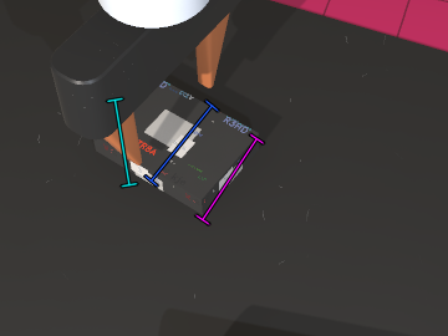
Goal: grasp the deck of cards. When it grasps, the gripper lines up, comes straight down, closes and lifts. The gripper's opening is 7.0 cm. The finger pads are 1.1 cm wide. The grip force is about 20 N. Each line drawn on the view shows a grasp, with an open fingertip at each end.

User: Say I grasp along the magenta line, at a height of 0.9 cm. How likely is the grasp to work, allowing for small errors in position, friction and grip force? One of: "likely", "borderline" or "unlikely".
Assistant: unlikely
